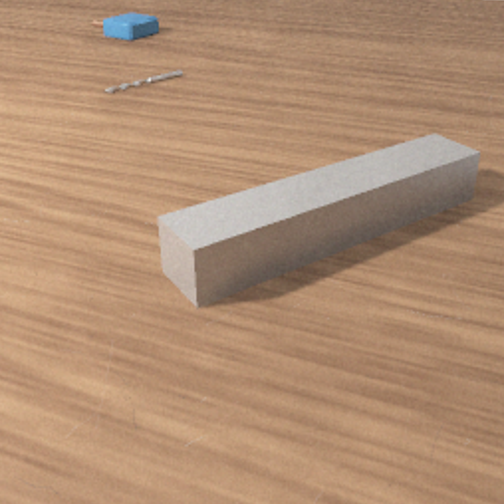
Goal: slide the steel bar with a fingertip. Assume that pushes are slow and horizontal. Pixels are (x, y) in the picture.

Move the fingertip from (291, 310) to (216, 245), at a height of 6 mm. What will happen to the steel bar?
It slides, and turns clockwise by about 20° (seen from above).
